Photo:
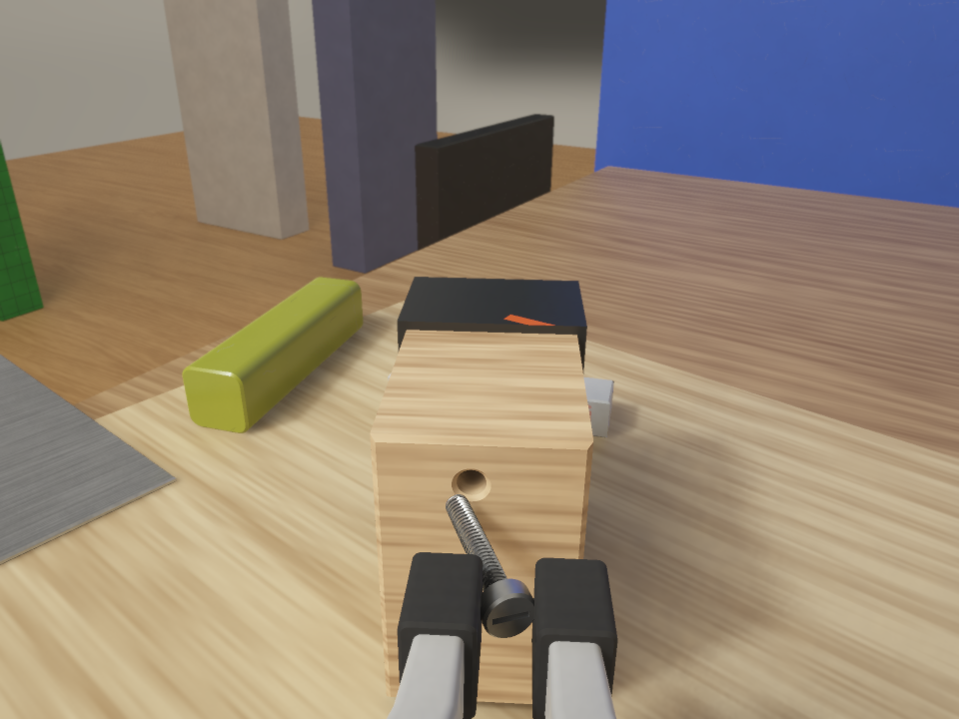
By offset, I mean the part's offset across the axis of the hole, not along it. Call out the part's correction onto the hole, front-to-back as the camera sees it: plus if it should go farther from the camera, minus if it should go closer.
-3 mm
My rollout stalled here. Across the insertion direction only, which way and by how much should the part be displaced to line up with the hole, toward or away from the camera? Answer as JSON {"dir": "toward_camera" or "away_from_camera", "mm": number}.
{"dir": "toward_camera", "mm": 3}
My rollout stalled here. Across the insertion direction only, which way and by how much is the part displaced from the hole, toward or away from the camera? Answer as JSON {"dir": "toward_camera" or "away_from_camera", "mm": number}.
{"dir": "away_from_camera", "mm": 3}
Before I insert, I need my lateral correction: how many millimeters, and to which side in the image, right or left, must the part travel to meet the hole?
2 mm, right
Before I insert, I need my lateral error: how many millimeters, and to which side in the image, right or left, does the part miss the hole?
2 mm, left
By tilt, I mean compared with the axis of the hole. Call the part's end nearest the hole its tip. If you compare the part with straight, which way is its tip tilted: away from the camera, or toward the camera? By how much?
Away from the camera, 3 degrees
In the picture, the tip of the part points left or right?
left
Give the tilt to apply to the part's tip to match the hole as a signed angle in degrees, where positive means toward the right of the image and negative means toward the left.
+20°
